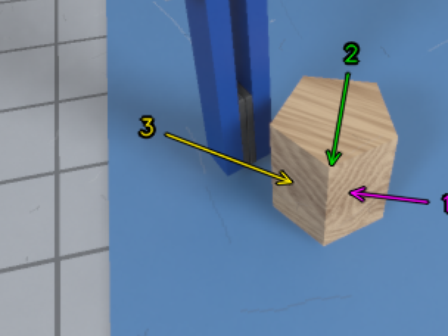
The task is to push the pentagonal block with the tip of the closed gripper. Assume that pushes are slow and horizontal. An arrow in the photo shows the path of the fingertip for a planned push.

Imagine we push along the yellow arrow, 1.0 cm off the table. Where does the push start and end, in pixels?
From [166, 134] to [290, 182]

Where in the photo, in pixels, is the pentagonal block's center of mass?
[332, 159]

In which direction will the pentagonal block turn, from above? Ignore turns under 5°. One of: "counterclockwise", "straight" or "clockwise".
counterclockwise
